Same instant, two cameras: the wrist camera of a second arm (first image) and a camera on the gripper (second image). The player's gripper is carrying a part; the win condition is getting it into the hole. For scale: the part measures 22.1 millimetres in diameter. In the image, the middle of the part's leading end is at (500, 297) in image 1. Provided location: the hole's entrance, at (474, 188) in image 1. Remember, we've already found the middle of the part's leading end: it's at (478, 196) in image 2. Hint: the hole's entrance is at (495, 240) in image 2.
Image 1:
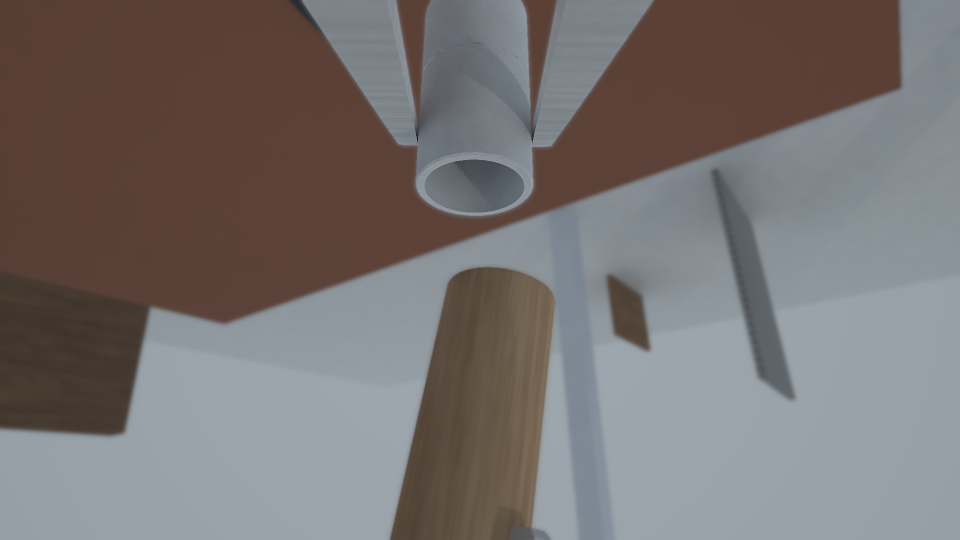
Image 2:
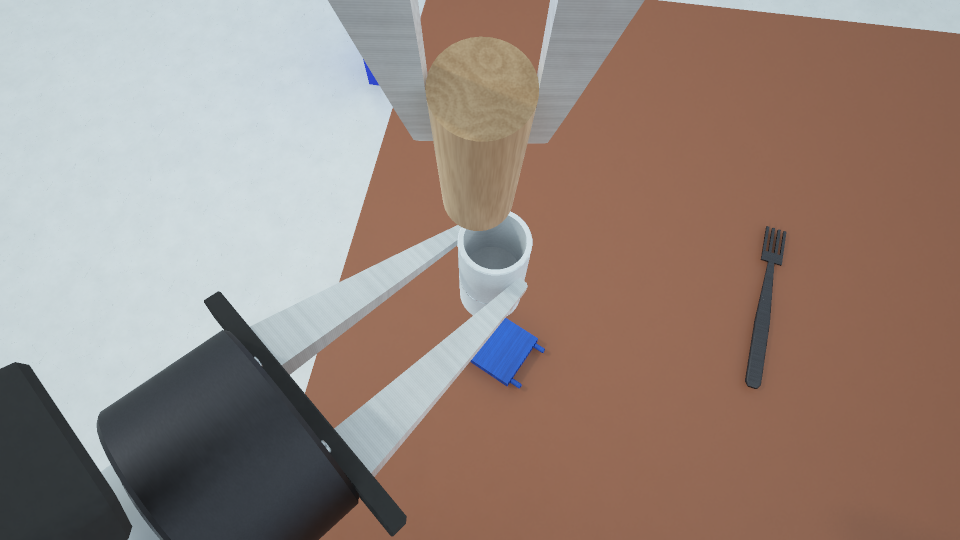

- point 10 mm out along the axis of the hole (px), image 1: (474, 227)
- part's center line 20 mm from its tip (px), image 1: (485, 390)
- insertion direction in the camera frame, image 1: [0.01, -0.92, 0.40]
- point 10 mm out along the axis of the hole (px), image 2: (496, 227)
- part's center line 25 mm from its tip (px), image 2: (479, 167)
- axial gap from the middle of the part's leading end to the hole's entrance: 27.8 mm
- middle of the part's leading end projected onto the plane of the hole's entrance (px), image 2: (477, 236)
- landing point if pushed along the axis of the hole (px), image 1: (499, 179)
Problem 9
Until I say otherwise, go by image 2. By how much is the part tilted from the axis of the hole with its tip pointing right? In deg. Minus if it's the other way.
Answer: -0.7
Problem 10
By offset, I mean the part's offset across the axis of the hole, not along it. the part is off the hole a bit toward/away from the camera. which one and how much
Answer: away, 1.1 mm
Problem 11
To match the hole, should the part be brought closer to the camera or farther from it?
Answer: Closer
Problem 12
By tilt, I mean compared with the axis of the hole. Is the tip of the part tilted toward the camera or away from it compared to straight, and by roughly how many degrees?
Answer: Away from the camera, 12.6°
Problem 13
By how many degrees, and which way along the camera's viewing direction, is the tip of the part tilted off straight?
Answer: 12.6° away from the camera
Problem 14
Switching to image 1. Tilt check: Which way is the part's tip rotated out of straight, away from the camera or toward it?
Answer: The tip is rotated 9.0° away from the camera.
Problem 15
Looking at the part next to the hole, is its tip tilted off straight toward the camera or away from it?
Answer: Its tip is tilted off away from the camera.
